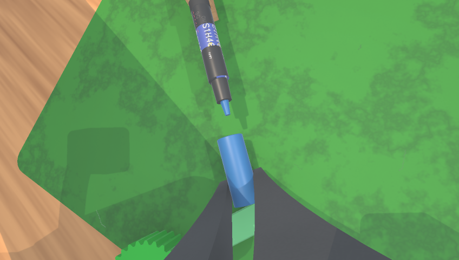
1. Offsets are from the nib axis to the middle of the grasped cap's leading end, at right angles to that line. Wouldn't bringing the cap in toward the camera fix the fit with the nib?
Yes
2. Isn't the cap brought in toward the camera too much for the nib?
No
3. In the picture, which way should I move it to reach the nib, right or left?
right
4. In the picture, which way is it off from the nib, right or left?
left
